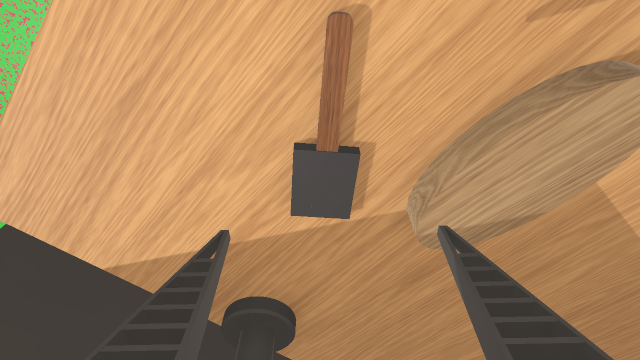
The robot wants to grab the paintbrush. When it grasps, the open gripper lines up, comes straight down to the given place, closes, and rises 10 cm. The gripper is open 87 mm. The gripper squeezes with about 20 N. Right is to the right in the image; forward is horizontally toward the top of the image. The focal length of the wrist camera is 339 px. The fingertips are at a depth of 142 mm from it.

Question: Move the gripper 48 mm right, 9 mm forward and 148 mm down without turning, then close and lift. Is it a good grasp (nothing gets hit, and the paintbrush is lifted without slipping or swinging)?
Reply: No
